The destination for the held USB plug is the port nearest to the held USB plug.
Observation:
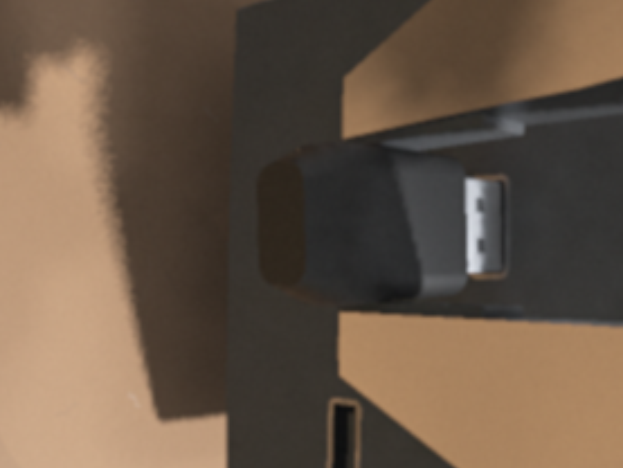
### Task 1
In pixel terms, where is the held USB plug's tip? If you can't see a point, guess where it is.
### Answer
x=488, y=226

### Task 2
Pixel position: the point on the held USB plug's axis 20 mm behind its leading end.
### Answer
x=398, y=225

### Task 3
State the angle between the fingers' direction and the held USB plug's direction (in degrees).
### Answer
82

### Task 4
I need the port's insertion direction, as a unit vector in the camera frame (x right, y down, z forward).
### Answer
[0.70, 0.01, 0.72]

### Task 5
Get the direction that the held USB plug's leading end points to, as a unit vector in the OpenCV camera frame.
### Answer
[0.70, -0.05, 0.71]

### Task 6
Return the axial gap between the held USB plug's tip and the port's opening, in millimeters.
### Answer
1

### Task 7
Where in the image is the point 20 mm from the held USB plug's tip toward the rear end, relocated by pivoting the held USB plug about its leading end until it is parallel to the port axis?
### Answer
x=398, y=214

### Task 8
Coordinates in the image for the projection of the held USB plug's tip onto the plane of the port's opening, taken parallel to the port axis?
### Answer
x=490, y=226

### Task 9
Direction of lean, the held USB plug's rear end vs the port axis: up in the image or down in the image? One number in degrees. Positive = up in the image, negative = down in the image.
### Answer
-4

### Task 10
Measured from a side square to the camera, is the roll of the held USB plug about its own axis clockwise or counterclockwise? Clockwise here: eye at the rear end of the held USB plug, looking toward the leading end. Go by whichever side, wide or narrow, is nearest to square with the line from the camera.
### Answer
counterclockwise
